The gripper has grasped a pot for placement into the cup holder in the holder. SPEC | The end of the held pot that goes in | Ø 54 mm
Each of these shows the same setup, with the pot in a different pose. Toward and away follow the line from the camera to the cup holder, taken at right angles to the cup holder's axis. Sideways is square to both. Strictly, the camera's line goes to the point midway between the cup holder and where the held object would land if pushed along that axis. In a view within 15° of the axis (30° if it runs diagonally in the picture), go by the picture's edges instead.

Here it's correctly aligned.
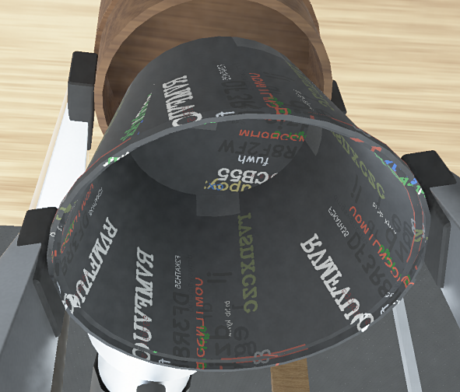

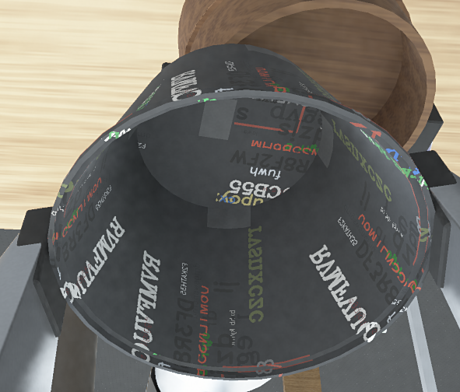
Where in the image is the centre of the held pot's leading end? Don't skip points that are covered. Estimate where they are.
(228, 134)
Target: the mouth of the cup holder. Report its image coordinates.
(310, 115)
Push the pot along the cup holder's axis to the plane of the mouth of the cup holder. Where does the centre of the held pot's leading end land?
(227, 125)

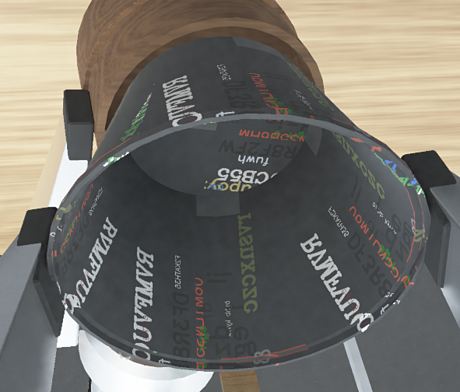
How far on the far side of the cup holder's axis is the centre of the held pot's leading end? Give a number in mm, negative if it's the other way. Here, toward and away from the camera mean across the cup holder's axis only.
-6.7
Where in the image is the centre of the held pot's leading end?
(216, 124)
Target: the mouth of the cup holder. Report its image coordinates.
(213, 128)
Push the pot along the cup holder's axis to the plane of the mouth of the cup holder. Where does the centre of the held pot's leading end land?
(209, 110)

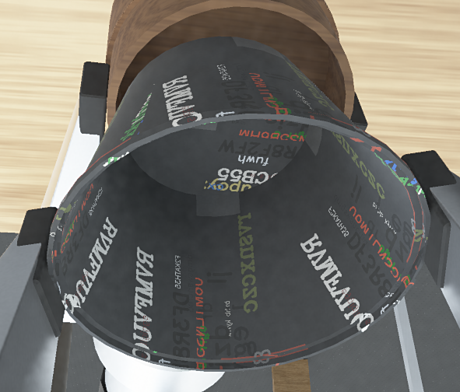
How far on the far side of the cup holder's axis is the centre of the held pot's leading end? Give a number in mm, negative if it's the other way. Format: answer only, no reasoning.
0.2
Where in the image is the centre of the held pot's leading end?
(216, 124)
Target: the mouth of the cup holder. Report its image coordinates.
(230, 115)
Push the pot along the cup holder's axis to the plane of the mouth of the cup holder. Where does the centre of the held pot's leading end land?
(215, 119)

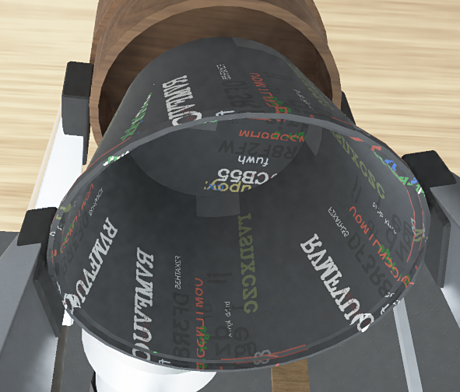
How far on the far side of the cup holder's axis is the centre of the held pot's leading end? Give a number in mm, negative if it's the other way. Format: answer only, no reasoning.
2.7
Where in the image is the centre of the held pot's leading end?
(216, 125)
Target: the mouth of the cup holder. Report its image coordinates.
(215, 116)
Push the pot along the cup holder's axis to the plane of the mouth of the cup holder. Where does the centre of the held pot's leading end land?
(216, 124)

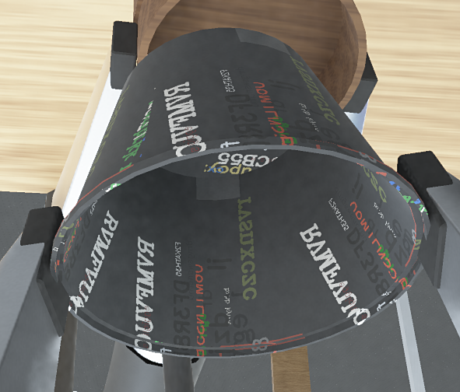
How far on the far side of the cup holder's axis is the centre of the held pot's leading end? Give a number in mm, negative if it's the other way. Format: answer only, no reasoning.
-5.3
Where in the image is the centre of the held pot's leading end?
(217, 112)
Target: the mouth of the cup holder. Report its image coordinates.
(250, 71)
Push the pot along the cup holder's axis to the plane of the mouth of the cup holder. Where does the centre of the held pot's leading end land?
(210, 65)

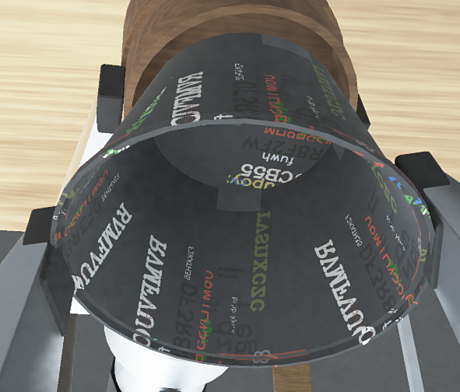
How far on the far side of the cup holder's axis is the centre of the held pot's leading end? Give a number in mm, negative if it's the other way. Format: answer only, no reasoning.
-6.1
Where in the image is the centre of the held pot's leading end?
(241, 120)
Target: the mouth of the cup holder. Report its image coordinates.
(240, 115)
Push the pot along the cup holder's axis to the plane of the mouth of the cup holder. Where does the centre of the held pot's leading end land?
(237, 98)

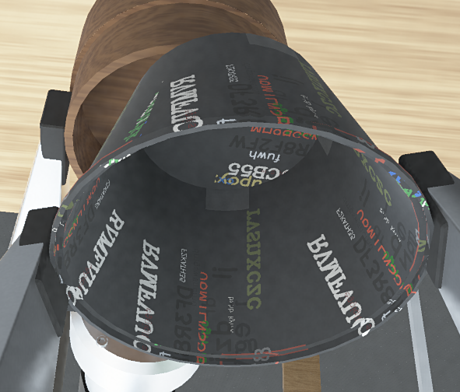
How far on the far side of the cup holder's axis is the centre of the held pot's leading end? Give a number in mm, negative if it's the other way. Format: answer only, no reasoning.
-11.7
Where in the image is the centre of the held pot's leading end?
(227, 119)
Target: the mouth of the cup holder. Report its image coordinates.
(182, 148)
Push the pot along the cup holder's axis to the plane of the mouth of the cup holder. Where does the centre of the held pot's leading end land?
(227, 114)
